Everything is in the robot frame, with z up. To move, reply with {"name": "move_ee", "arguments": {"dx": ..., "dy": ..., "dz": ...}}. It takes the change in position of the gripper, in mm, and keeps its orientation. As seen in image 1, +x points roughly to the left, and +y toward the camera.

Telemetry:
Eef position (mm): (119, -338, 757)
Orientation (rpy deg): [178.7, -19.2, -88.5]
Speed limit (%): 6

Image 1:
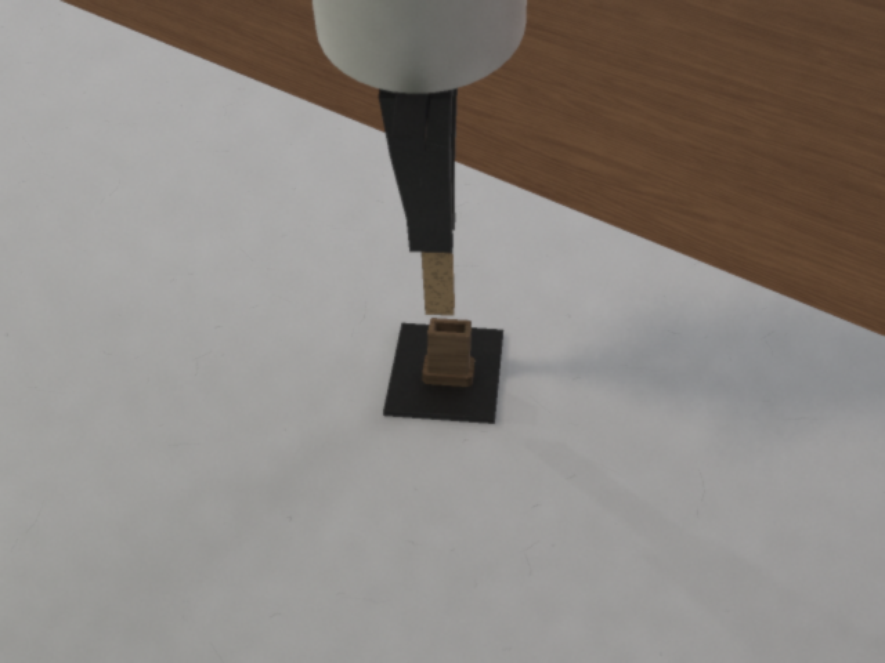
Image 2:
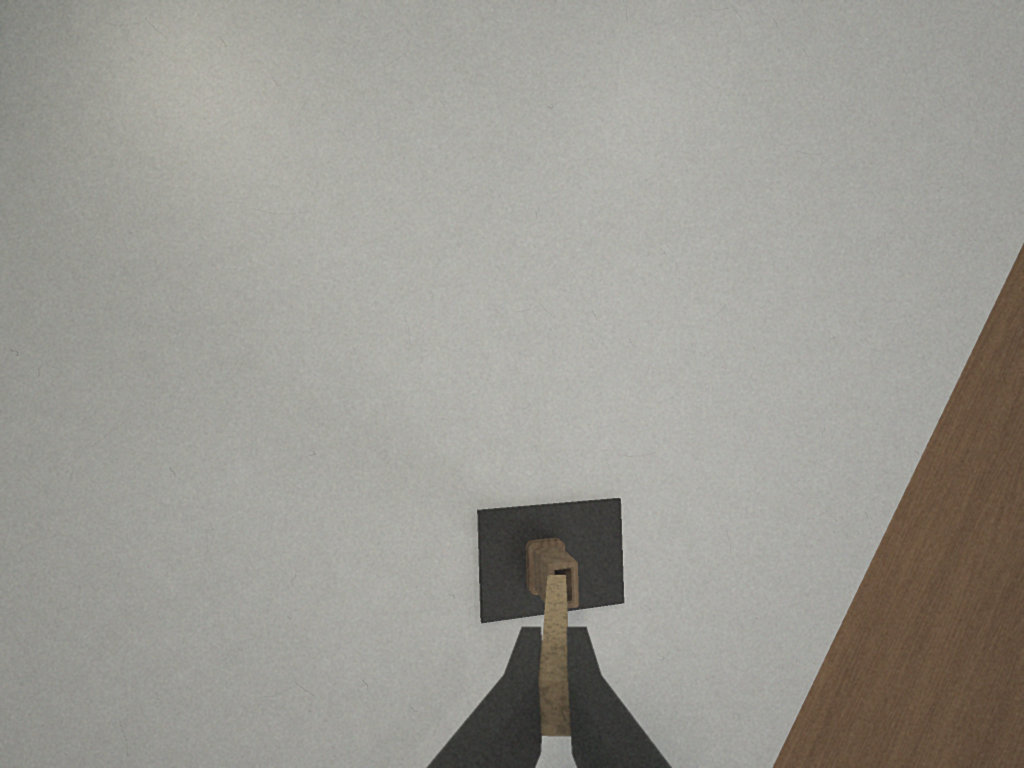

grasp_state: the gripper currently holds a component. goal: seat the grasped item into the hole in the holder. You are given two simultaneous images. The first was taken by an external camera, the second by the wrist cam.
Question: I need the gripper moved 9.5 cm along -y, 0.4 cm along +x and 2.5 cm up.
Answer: {"name": "move_ee", "arguments": {"dx": 4, "dy": -95, "dz": 25}}

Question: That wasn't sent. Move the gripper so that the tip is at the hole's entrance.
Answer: {"name": "move_ee", "arguments": {"dx": -4, "dy": -7, "dz": -13}}
